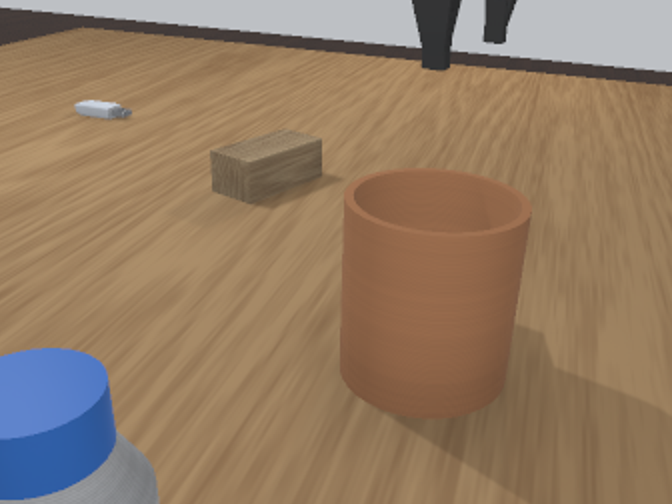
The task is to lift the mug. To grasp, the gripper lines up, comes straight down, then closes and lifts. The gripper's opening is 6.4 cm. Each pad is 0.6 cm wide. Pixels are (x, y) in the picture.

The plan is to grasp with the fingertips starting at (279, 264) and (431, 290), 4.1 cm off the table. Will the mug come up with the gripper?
Yes.
